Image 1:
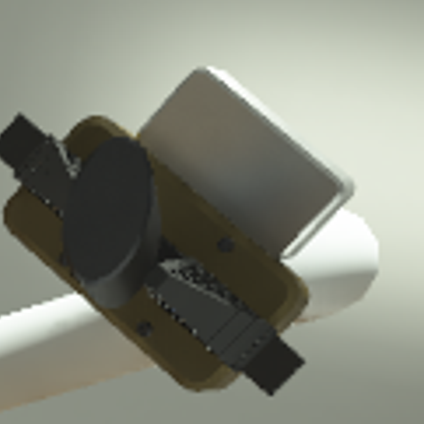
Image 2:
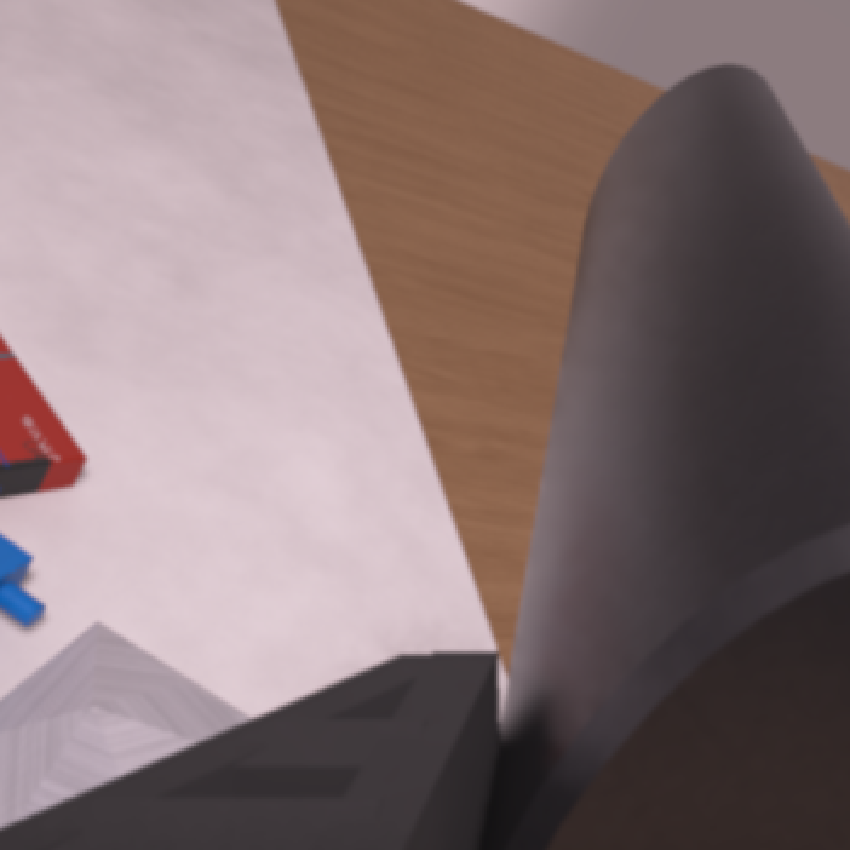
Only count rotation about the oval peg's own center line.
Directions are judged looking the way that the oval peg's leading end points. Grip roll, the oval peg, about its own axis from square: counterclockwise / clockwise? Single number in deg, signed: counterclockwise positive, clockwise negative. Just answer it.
-31
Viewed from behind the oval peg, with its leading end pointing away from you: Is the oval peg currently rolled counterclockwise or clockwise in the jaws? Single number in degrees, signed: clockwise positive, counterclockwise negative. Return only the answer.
31
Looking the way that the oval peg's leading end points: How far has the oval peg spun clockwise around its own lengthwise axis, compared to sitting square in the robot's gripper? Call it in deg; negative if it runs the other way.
31
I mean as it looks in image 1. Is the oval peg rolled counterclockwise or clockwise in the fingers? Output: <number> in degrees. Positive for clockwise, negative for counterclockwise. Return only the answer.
-31
